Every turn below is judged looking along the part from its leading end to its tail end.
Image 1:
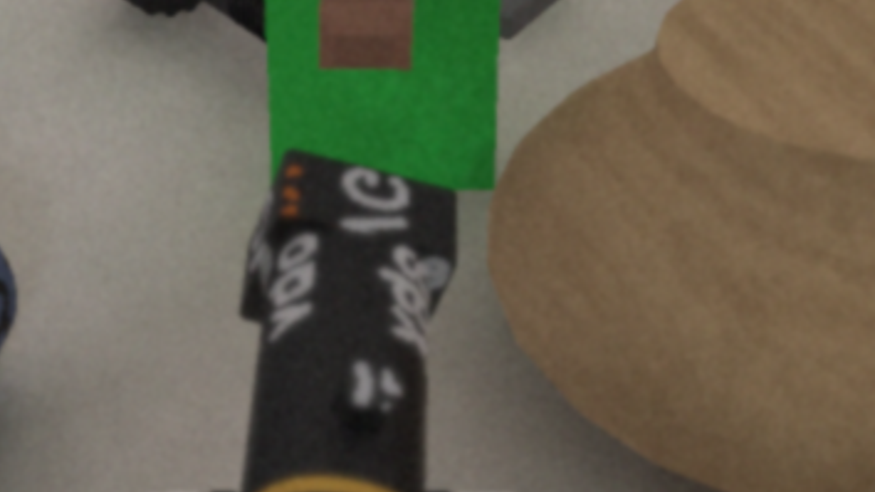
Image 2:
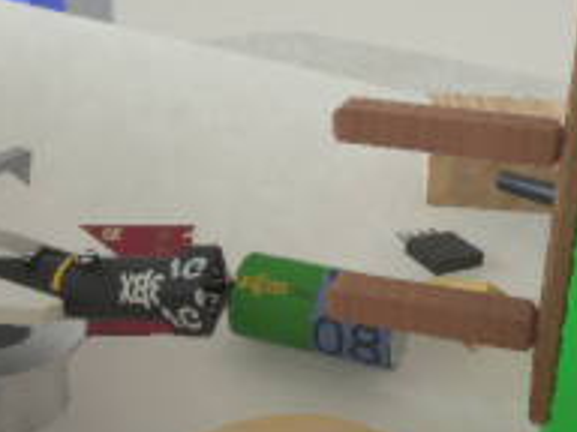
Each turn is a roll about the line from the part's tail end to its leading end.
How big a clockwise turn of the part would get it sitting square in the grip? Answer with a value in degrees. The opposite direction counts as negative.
+18

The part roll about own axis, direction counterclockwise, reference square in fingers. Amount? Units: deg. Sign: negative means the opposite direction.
+18
